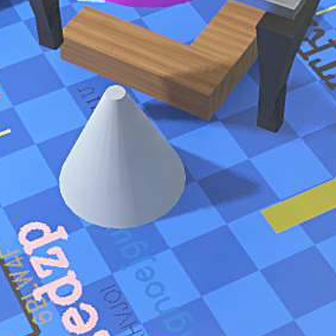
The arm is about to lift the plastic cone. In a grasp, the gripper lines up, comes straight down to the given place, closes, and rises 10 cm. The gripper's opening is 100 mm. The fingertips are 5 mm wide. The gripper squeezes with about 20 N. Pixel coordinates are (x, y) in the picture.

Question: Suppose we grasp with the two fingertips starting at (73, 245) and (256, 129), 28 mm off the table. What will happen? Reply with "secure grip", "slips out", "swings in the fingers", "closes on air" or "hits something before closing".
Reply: closes on air
